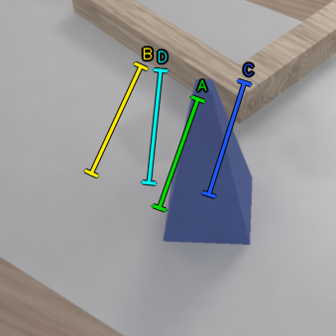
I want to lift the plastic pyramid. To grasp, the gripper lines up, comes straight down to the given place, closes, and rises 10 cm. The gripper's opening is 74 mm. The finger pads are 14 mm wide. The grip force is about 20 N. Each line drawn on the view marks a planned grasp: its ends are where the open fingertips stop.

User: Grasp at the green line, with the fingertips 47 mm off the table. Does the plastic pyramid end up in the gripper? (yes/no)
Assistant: yes
